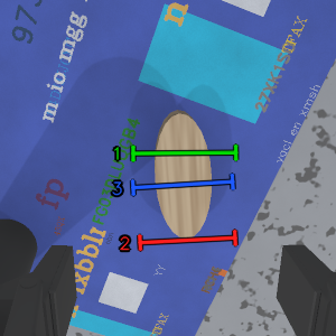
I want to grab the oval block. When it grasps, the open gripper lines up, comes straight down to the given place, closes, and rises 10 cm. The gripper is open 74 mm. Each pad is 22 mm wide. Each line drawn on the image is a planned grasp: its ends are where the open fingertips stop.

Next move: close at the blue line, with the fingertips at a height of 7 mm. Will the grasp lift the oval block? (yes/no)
yes
